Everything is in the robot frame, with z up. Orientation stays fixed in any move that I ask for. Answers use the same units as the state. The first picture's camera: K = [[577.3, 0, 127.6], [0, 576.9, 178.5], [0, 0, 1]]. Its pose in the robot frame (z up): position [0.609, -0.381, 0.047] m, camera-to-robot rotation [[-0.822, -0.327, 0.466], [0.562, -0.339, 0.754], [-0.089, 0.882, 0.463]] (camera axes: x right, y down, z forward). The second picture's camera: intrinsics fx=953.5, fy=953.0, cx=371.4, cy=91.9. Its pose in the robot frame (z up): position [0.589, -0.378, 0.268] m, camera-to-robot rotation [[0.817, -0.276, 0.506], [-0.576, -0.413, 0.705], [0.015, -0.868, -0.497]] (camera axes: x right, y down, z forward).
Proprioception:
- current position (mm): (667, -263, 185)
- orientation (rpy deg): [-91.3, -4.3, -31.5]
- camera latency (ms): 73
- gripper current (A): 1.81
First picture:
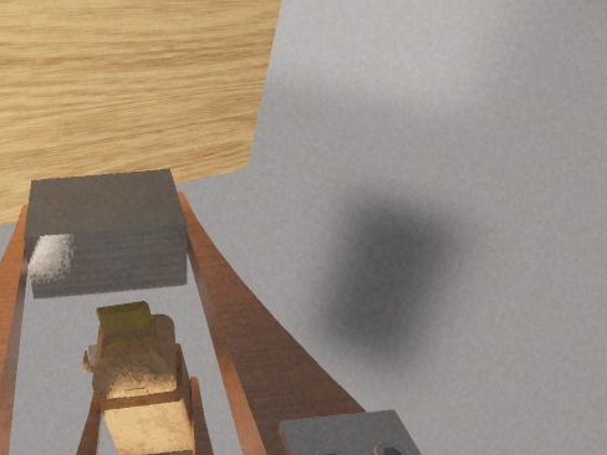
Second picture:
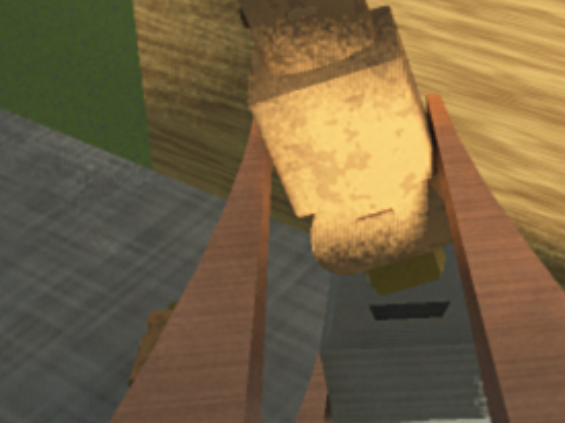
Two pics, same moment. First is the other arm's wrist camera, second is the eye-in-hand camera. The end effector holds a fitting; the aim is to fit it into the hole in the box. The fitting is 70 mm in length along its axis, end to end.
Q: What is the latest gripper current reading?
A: 1.81 A

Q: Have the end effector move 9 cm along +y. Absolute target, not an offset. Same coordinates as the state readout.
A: (667, -173, 185)
